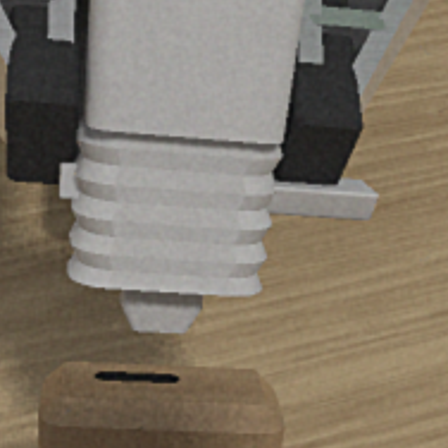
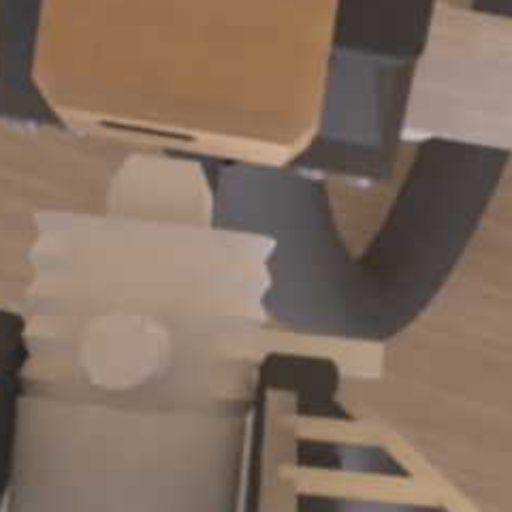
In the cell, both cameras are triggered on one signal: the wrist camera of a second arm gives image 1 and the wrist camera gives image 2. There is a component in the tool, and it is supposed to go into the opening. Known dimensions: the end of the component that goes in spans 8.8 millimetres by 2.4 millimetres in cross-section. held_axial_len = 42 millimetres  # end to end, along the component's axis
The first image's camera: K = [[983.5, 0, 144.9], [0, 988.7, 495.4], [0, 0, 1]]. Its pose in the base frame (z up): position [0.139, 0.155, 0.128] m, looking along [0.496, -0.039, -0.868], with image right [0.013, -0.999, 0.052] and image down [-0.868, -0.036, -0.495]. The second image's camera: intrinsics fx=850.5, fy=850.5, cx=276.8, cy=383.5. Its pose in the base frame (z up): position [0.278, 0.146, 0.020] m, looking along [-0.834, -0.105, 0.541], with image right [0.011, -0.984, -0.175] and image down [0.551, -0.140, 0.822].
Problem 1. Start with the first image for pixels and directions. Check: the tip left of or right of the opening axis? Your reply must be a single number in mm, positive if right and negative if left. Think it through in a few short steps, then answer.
Tip at x=158, y=329, opening at x=137, y=377
Gap along the axis ≈ 3.3 mm
Pushed straight in, it lands at x=157, y=358
Its miss has a component of 18.5 px right
Scale that way ≈ 9.33 px/mm
Offset = 18.5 / 9.33 = 2.0 mm
Answer: 2.0
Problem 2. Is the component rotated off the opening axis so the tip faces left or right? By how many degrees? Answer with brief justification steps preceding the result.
Tip at x=158, y=329
30 mm back along its center line: x=190, y=21
If it were straight, that would be at x=177, y=20
The difference has a component of 13.1 px right
At about 10.79 px/mm, that's 13.1 / 10.79 = 1.2 mm
Its back end leans asin(1.2 / 30) = 2° that way, so its tip points left
Answer: 2° left
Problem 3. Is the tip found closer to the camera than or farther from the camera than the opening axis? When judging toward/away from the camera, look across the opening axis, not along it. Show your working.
The first image: tip at x=158, y=329, opening at x=137, y=377
The second image: tip at x=164, y=159, opening at x=147, y=131
Let g be the gap along the axis, d the offset away from the first image's camera, and s the offset to the right in the first image
s ≈ 2.0 mm
In the first image it looks 5.2 mm out along the axis: 0.92 g + 0.39 d = 5.2
In the second image it looks 2.1 mm out along the axis: 0.98 g - 0.21 d - 0.01 s = 2.1
Solving: g = 3.3 mm, d = 5.5 mm
Answer: farther
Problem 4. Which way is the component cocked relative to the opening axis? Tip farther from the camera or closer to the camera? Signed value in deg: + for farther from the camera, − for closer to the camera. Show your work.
If it were straight, the component would be seen about 70° from end-on
It's seen about 70° from end-on
Its back end leans 70 - 70 = 0°
Answer: 0
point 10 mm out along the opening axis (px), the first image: x=142, y=284
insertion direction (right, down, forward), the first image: [-0.05, 0.86, 0.50]
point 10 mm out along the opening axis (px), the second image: x=132, y=240
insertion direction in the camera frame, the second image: [0.15, -0.99, -0.05]
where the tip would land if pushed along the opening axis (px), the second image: x=169, y=120
